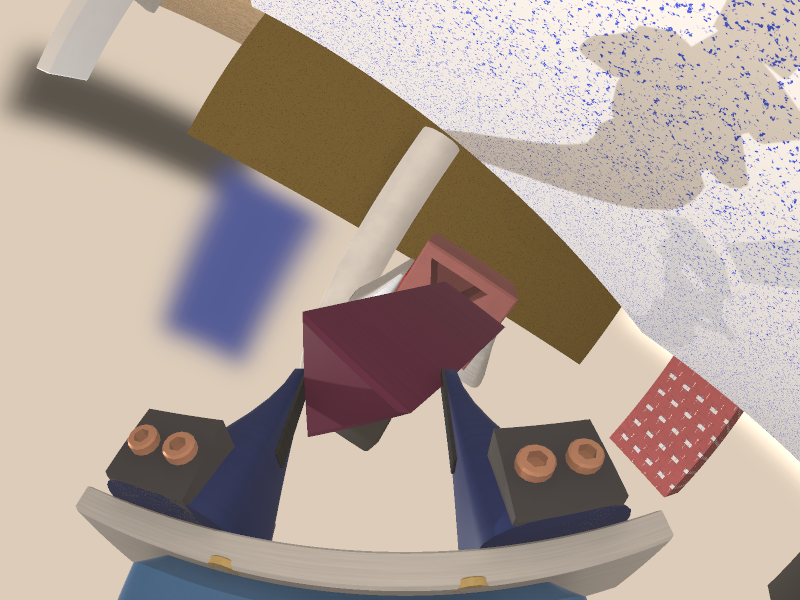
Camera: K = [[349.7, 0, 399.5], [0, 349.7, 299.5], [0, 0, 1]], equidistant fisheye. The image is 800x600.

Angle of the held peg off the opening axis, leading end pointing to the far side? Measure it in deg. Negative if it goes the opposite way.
7
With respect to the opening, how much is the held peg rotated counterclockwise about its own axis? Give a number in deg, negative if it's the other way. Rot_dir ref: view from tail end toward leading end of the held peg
1
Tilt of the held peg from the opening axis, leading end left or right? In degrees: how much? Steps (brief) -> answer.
Leading end at (464, 320)
50 mm back along its center line: (418, 345)
If it were straight, that would be at (455, 373)
The difference has a component of 42.7 px left
At about 2.88 px/mm, that's 42.7 / 2.88 = 14.8 mm
Its tail end leans asin(14.8 / 50) = 17° that way, so its leading end points right
Answer: Right, 17°
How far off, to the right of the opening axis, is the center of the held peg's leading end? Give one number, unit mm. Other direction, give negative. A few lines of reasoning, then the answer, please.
Leading end at (464, 320), opening at (449, 291)
Gap along the axis ≈ 32.2 mm
Pushed straight in, it lands at (467, 299)
Its miss has a component of 19.2 px right
Scale that way ≈ 1.77 px/mm
Offset = 19.2 / 1.77 = 10.8 mm
Answer: 10.8
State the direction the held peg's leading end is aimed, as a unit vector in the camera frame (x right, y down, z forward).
[0.48, -0.12, 0.87]
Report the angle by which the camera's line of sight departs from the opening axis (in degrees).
18°
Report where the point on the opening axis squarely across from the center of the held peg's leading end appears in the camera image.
(442, 311)
